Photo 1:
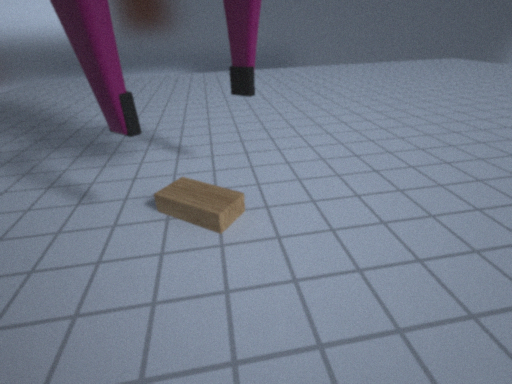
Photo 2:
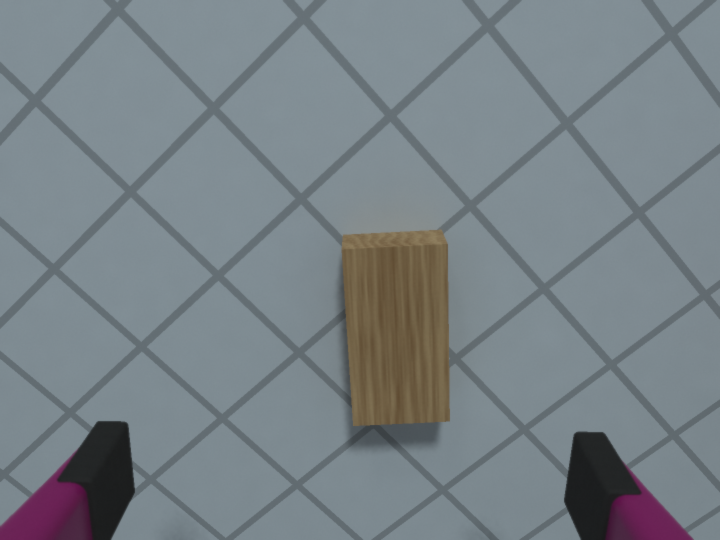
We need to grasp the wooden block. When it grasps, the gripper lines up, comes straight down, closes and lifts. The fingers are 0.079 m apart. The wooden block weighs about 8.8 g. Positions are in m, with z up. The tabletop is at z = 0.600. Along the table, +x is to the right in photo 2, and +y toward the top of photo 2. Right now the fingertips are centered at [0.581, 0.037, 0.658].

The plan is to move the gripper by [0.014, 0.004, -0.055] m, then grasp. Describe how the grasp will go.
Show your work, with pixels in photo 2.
Open fingertips: [255, 318] and [562, 325]
Their height above the table: 0.003 m
Way in: clear.
The fingers overlap it by 0.010 m from their tips.
Width at the pads: 0.025 m
Once gripped, the pads press on it head-on.
Weight: about 8.8 g
Center of mass: [396, 328], 0.001 m horizontally from the middle of where it's gripped
The pads can hold that.
Answer: It's held firmly, and lifts cleanly.

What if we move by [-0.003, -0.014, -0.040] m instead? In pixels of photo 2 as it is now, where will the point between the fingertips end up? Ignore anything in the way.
[341, 413]
